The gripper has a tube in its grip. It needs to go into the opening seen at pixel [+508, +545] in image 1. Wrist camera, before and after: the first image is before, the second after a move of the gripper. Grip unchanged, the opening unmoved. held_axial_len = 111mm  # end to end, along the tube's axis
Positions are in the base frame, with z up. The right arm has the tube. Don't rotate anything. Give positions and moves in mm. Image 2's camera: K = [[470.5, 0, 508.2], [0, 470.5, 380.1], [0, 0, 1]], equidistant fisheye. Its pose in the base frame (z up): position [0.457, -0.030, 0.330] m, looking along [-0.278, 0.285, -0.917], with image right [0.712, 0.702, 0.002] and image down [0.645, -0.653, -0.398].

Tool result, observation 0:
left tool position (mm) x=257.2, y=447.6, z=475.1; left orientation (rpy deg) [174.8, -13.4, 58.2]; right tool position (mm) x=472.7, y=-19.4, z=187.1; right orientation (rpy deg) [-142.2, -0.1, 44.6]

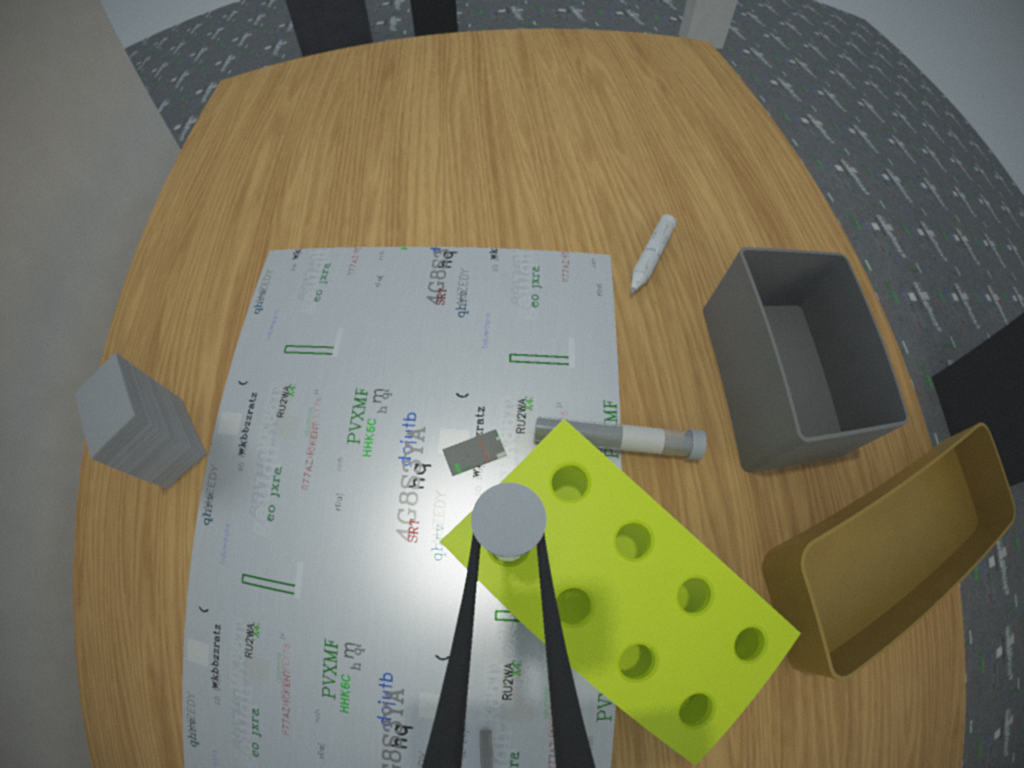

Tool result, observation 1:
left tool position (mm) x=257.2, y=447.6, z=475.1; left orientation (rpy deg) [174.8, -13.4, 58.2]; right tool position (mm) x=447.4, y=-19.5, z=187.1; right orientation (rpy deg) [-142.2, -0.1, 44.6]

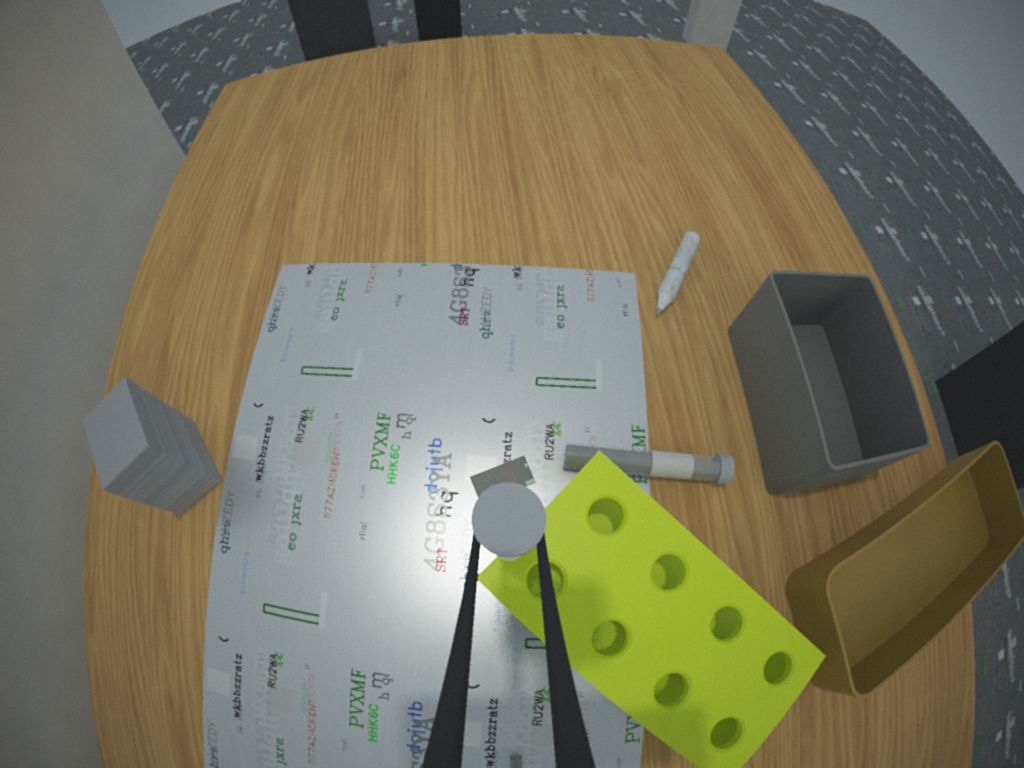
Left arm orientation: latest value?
[174.8, -13.4, 58.2]
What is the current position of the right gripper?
x=447.4, y=-19.5, z=187.1
